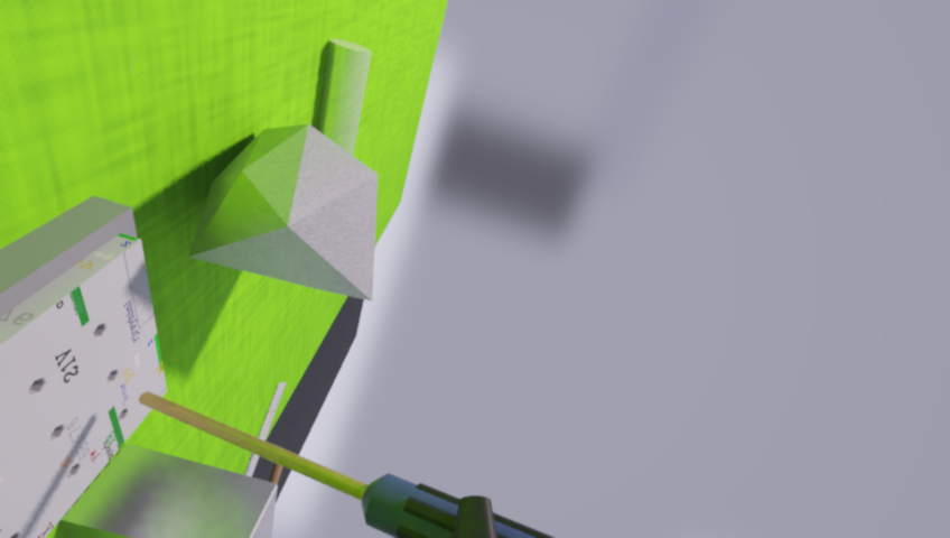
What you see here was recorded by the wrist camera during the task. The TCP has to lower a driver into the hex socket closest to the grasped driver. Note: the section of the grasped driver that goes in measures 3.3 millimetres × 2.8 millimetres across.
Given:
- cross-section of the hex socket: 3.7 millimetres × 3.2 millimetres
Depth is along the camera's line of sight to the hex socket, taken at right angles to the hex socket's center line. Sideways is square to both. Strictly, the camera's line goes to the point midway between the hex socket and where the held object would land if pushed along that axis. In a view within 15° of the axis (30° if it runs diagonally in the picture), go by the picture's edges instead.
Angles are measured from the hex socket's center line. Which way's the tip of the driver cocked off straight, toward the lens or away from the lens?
Away

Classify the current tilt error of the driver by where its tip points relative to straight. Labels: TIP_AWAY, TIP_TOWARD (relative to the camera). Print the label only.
TIP_AWAY

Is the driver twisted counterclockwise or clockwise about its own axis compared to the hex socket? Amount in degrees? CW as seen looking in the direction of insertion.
Hard to tell from this view: somewhere between 3° clockwise and 34° counterclockwise. I'd look again from closer, or from another side.

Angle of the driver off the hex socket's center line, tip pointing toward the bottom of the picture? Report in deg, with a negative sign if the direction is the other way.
-5

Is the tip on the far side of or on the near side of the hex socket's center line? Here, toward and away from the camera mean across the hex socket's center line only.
Near side

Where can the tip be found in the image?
(143, 397)

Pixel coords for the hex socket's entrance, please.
(112, 376)

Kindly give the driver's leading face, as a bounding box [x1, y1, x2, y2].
[137, 391, 149, 403]

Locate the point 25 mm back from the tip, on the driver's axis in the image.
(219, 430)

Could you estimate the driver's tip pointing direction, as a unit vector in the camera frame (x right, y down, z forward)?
[-0.93, -0.23, 0.29]

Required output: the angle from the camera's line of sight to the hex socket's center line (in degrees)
62

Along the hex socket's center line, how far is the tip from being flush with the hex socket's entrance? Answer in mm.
10.2 mm

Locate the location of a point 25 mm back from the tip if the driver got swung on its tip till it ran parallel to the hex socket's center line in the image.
(241, 424)

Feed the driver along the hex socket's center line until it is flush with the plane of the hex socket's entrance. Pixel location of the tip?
(103, 386)

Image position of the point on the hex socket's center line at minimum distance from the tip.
(152, 387)
